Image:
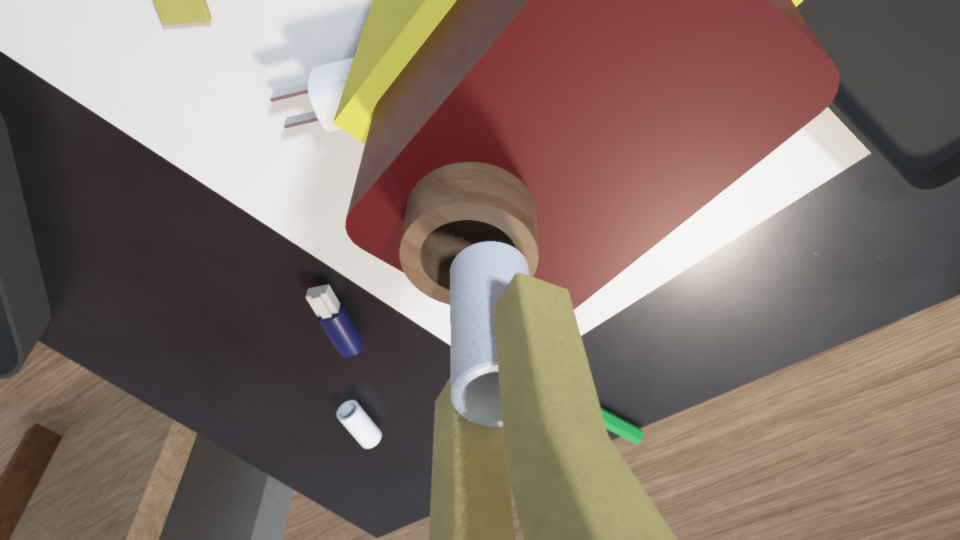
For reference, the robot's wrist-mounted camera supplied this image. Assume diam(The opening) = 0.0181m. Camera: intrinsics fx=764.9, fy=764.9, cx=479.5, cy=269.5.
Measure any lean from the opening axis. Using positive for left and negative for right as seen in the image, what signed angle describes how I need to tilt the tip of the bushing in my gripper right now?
-4°
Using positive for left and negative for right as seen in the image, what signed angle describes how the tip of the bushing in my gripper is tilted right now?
4°
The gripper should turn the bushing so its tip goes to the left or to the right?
So the tip goes to the right.
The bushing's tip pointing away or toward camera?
away
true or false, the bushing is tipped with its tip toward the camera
false
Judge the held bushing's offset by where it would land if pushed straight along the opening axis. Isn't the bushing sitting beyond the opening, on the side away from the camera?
Yes
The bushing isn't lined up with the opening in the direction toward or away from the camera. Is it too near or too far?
Too far
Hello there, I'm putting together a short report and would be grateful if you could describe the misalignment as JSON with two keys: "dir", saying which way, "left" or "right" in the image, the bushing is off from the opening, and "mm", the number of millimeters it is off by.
{"dir": "right", "mm": 4}
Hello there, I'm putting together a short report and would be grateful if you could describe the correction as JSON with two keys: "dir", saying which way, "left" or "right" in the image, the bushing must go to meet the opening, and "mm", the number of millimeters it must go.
{"dir": "left", "mm": 4}
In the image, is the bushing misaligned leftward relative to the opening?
No
